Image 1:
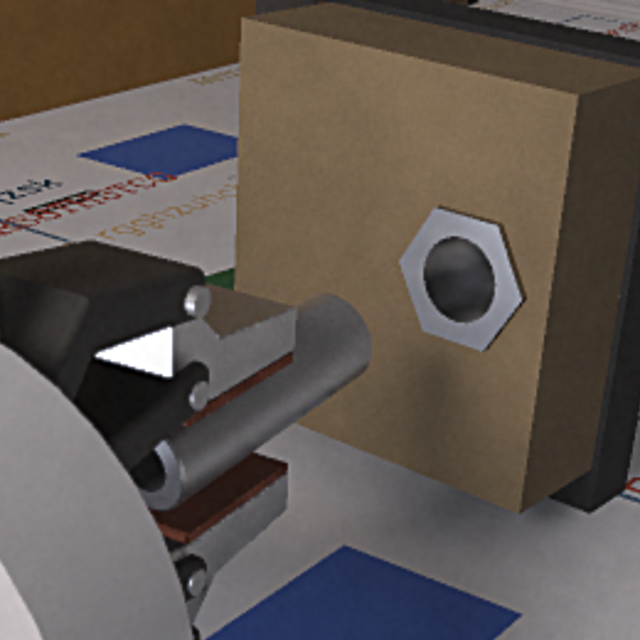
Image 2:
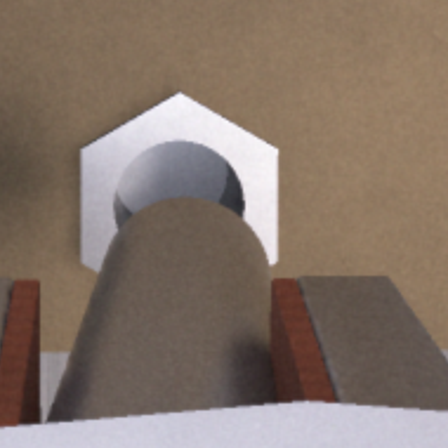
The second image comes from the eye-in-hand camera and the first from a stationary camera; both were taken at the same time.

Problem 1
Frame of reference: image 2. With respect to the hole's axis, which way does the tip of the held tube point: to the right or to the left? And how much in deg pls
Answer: Right, 6 degrees

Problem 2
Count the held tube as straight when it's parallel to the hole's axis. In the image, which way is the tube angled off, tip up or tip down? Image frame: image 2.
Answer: Tip up

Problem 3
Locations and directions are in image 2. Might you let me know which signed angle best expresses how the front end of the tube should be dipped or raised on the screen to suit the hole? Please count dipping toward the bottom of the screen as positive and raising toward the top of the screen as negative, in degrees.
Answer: +5°
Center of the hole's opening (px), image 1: (458, 280)
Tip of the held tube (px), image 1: (332, 337)
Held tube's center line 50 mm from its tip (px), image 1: (164, 450)
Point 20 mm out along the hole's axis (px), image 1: (401, 304)
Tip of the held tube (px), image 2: (186, 279)
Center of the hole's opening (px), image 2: (179, 205)
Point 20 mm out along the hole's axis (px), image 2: (187, 238)
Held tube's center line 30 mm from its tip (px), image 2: (168, 400)
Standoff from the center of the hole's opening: 41.2 mm
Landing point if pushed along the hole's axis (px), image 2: (169, 203)
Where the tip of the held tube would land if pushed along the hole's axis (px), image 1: (456, 285)
